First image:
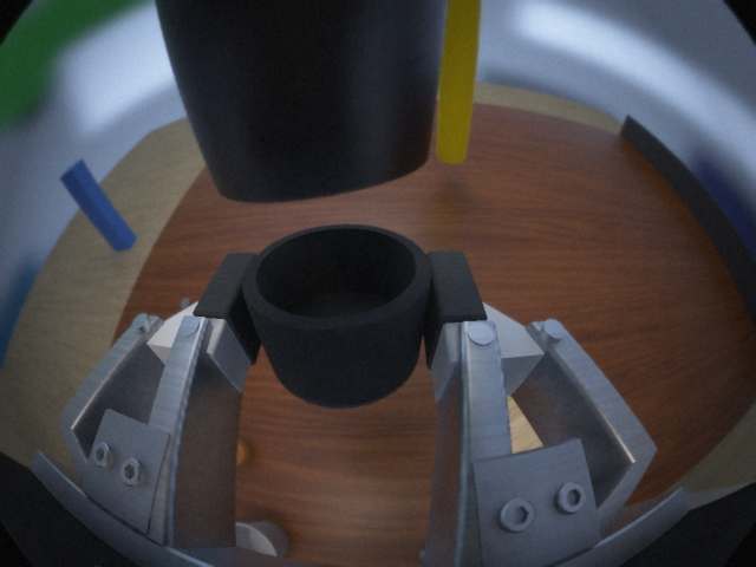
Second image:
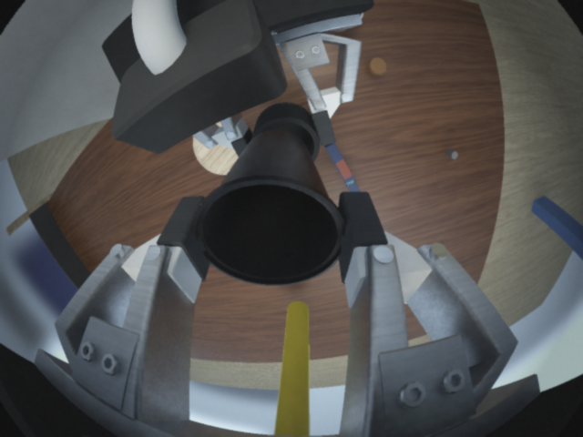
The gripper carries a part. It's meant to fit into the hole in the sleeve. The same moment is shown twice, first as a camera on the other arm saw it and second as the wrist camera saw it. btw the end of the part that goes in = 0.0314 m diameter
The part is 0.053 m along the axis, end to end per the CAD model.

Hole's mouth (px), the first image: (334, 262)
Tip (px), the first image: (320, 154)
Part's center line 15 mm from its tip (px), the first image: (308, 55)
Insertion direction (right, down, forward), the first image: [0.00, 0.81, 0.59]
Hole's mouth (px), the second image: (284, 148)
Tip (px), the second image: (276, 160)
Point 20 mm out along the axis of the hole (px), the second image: (284, 168)
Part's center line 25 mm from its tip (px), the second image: (273, 190)
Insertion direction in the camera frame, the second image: [-0.01, -0.77, 0.64]
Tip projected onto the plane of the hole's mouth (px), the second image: (278, 136)
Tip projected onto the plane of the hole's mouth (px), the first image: (332, 286)
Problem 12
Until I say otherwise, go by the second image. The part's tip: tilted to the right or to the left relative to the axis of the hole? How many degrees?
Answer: 1° right
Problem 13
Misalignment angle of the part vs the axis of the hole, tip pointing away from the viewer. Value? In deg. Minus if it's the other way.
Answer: 8
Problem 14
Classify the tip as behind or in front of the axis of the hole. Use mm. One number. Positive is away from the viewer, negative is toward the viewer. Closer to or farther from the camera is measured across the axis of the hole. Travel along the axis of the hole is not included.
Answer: -8
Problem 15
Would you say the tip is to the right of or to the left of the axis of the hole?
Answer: Left
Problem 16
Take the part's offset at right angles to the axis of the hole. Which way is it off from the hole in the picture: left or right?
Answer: Left
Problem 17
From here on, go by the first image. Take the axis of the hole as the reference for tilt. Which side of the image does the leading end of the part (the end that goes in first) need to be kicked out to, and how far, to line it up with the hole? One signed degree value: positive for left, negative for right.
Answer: 4°
